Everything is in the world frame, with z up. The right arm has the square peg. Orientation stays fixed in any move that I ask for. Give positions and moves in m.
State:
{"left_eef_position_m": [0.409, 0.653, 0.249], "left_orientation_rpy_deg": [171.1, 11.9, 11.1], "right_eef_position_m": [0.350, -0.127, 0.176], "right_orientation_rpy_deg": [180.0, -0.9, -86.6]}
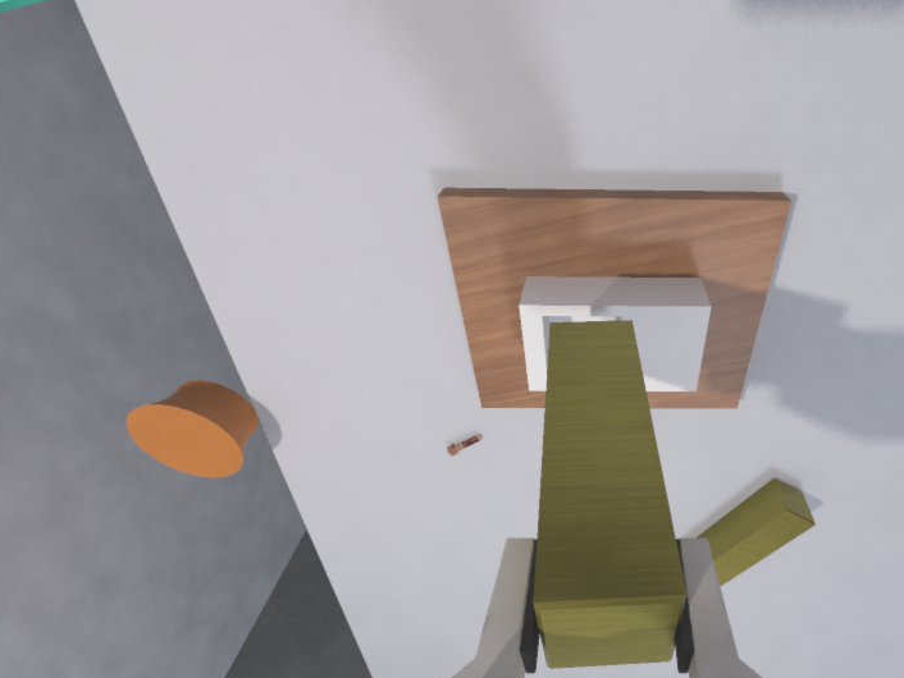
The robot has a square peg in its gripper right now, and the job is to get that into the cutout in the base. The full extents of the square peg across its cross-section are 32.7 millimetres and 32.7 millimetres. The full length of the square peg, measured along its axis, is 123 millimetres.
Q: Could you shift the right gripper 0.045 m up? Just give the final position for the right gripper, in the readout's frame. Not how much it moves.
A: [0.350, -0.127, 0.221]
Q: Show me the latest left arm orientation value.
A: [171.1, 11.9, 11.1]
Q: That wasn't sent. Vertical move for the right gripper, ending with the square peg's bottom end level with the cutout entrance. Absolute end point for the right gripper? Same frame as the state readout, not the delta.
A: [0.350, -0.127, 0.143]
